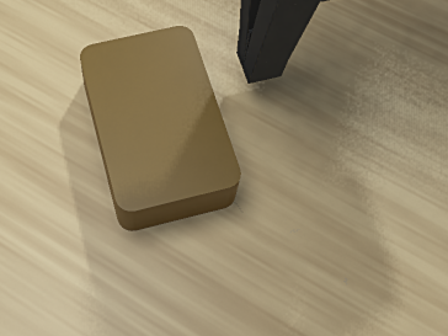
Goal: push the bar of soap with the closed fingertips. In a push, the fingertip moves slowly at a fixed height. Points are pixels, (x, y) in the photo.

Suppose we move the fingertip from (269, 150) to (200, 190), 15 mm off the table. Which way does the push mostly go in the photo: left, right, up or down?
left

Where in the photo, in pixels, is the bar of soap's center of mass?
(156, 124)

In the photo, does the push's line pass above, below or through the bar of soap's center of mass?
Below it

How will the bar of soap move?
It slides, and turns clockwise by about 25° (seen from above).
